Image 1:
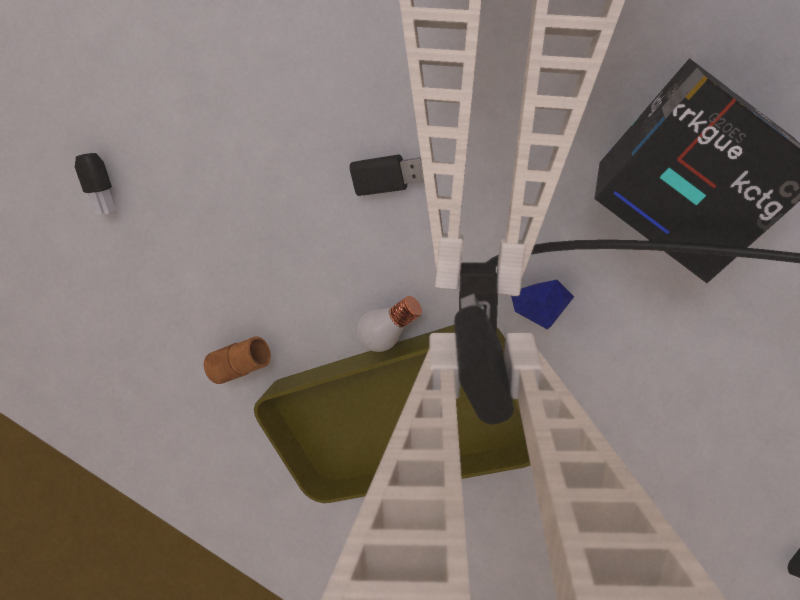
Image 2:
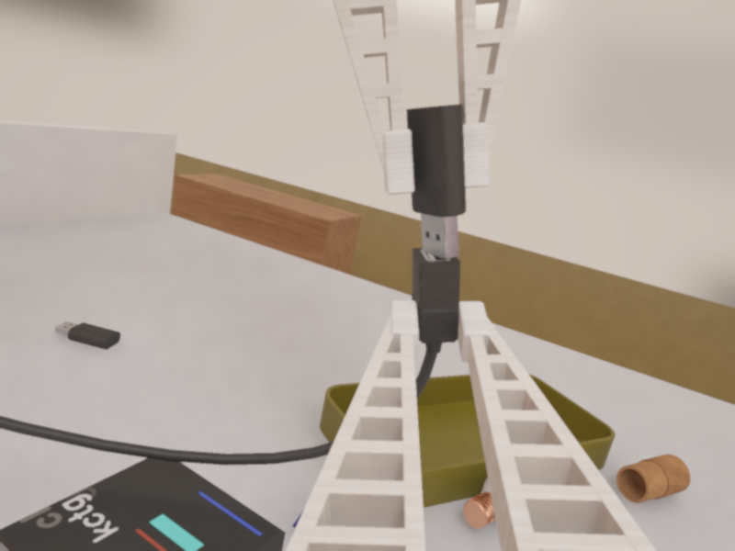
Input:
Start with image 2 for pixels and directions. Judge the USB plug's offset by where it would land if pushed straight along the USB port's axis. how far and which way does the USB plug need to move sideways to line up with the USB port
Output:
2 mm left
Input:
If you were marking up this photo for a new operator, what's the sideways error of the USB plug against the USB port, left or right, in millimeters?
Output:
Right, 2 mm
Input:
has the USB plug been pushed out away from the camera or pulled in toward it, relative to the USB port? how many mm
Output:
pulled in toward the camera, 4 mm
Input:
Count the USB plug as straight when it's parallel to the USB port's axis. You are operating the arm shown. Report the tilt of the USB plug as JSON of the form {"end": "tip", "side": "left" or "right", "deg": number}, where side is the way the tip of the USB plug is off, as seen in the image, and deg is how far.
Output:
{"end": "tip", "side": "right", "deg": 4}
